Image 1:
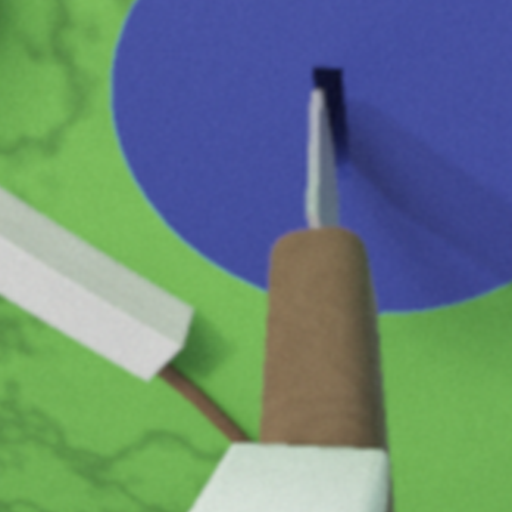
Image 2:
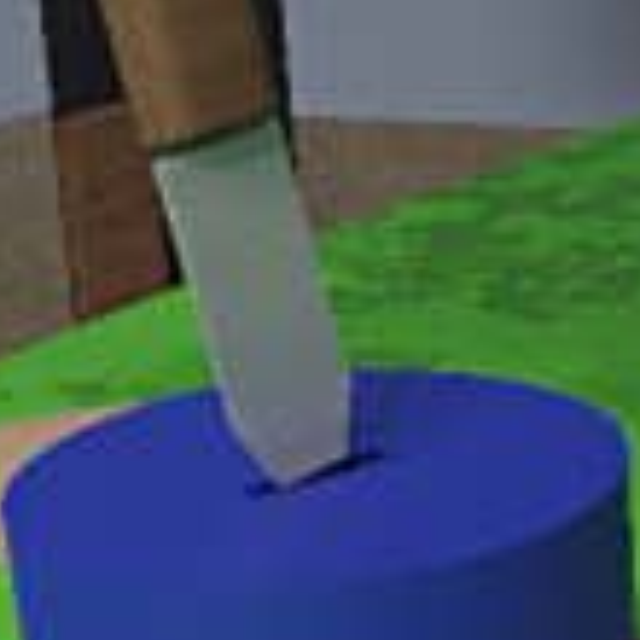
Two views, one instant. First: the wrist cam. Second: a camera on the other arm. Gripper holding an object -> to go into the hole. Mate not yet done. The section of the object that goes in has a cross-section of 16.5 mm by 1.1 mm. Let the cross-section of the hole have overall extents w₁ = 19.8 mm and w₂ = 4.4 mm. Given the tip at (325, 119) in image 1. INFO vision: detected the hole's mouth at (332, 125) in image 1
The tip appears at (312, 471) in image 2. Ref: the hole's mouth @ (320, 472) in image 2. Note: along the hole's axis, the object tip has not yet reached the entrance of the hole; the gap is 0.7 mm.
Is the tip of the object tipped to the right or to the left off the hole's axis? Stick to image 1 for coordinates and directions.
Left
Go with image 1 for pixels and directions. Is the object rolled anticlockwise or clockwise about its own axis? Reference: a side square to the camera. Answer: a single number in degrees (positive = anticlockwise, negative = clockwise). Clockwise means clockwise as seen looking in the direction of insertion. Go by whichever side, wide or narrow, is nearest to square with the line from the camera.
9.5
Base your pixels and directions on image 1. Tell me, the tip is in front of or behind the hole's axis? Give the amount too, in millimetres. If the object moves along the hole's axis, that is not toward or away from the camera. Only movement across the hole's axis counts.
In front, 1 mm
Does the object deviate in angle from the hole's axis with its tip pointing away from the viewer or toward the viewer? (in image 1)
Away
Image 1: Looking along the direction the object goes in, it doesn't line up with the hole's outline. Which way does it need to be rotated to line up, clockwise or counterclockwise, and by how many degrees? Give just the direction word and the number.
clockwise 5.0
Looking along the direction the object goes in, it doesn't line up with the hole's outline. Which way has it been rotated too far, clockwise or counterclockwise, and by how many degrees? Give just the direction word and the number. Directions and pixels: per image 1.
counterclockwise 5.0
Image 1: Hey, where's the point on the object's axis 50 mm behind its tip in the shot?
(325, 332)
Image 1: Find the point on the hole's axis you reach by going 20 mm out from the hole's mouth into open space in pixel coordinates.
(312, 211)
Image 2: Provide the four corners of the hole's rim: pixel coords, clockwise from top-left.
(237, 489), (381, 447), (401, 456), (257, 498)
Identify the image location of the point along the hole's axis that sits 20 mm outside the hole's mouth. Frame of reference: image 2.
(305, 305)
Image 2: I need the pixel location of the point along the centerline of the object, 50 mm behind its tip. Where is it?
(191, 50)
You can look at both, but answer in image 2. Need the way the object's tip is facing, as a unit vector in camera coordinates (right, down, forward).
[0.24, 0.90, 0.38]
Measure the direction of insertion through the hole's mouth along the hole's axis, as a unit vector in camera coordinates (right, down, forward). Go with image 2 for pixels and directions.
[0.05, 0.91, 0.41]
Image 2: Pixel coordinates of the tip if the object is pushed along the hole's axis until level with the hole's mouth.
(313, 477)
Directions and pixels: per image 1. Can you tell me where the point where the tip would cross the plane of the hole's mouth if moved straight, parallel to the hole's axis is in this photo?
(326, 116)
